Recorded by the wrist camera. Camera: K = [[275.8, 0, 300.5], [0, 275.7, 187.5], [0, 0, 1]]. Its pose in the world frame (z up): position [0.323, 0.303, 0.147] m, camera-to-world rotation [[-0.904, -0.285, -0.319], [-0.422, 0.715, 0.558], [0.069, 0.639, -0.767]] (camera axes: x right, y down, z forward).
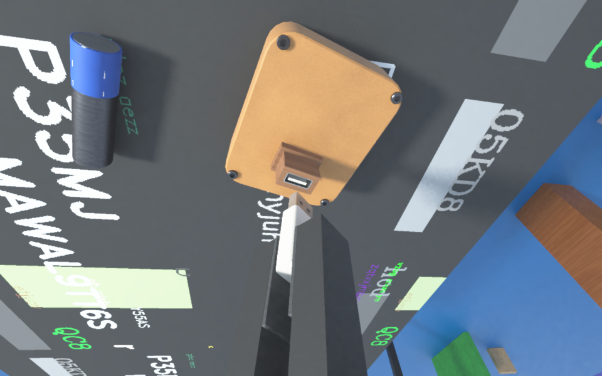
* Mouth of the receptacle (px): (298, 181)
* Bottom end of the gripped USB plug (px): (301, 201)
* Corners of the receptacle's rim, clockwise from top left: (288, 173), (312, 181), (307, 188), (284, 181)
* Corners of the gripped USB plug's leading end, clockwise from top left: (289, 195), (297, 190), (312, 207), (305, 211)
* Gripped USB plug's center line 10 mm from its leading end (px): (300, 215)
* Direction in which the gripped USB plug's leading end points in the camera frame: [0.03, -0.58, 0.82]
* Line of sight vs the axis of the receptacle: 38 degrees
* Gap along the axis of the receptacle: 0.9 cm
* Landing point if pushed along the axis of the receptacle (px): (299, 188)
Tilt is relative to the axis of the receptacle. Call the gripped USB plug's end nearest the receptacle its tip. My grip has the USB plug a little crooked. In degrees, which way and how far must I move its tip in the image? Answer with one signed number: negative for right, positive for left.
5°
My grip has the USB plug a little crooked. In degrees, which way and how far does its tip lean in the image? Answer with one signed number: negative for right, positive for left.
-5°
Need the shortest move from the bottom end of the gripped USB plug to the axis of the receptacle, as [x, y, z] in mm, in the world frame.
[2.8, -4.0, 0.0]
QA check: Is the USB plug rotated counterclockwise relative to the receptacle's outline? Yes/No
No
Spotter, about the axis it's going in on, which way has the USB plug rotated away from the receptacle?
Clockwise
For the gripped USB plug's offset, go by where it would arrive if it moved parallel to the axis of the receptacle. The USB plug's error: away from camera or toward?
Away from the camera.
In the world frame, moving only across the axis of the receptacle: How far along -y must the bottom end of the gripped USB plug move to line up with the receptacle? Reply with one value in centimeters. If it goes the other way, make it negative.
0.4
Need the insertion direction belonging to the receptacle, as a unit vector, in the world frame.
[0.00, 0.00, -1.00]
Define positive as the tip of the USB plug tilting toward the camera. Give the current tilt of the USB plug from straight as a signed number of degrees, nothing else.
-5
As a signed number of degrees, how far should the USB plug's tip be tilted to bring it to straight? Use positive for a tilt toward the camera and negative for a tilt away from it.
+5°
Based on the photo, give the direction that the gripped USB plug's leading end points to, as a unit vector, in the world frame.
[-0.13, 0.03, -0.99]
